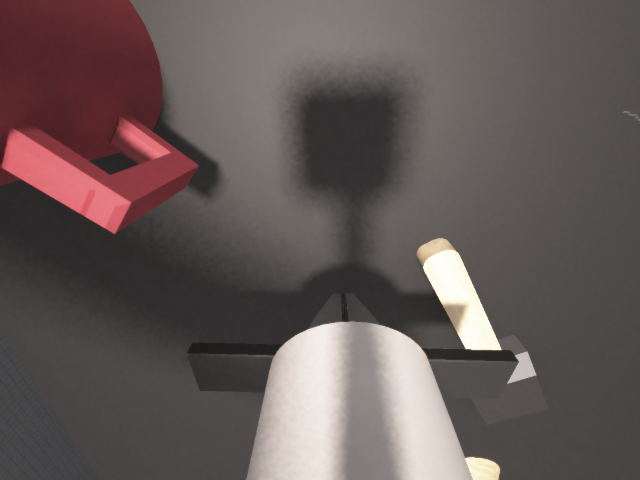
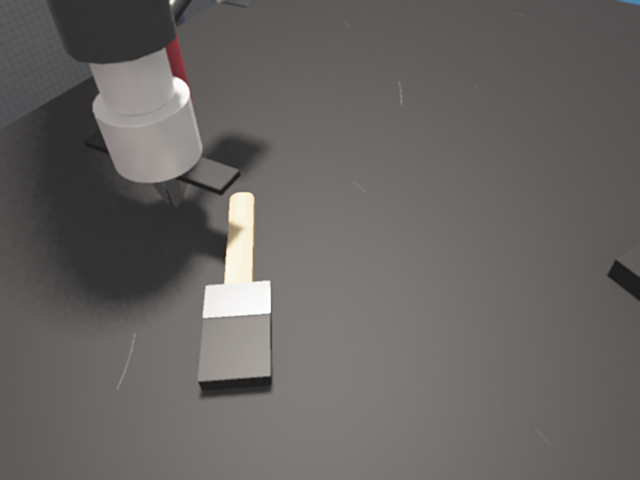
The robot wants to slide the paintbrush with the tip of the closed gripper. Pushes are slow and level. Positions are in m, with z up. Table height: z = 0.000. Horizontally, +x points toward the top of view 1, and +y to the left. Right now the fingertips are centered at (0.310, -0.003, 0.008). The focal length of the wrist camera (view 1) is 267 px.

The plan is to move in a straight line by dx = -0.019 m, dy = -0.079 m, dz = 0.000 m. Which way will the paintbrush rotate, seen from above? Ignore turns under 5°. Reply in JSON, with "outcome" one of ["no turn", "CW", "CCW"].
{"outcome": "CW"}

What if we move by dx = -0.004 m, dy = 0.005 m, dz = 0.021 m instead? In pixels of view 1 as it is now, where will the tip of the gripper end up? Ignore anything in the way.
(334, 329)
